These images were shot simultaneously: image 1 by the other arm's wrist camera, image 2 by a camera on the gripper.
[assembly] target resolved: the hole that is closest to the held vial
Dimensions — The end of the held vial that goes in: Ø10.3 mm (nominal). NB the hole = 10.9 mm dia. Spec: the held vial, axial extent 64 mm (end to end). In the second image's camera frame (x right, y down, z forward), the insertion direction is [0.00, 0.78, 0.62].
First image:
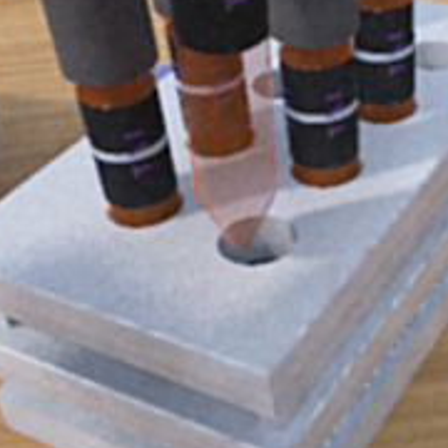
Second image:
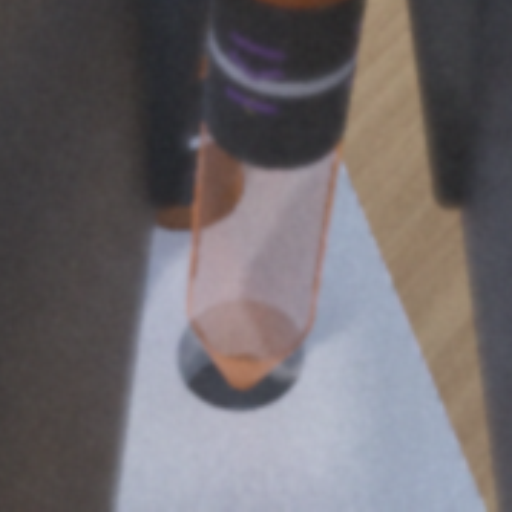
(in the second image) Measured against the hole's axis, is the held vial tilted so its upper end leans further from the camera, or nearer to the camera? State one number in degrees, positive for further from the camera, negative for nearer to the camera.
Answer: 0
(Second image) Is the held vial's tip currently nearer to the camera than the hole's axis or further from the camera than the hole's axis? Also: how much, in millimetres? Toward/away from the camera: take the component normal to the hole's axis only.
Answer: 2.9 mm nearer
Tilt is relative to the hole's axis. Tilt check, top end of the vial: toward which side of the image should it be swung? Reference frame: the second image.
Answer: Left
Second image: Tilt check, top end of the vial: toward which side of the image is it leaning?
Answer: Right
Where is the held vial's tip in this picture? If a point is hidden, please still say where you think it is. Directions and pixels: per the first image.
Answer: [240, 243]
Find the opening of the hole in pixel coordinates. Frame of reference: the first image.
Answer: [257, 239]
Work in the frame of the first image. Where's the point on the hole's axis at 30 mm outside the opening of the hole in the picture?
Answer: [226, 36]
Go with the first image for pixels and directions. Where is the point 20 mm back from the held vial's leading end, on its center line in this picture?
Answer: [229, 118]
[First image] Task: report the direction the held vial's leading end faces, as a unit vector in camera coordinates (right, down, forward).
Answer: [-0.05, 0.72, 0.69]
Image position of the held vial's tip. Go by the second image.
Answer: [242, 375]
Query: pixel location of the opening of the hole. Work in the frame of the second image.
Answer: [240, 354]
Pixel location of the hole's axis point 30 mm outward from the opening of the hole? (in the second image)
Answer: [232, 112]
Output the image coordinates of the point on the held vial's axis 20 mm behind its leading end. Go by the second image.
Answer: [261, 219]
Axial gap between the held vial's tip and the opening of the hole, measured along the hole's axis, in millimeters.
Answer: 1.3 mm
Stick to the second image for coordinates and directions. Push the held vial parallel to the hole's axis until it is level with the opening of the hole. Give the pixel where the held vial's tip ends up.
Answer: [242, 384]
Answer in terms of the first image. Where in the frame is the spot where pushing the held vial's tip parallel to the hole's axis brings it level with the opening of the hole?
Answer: [241, 250]
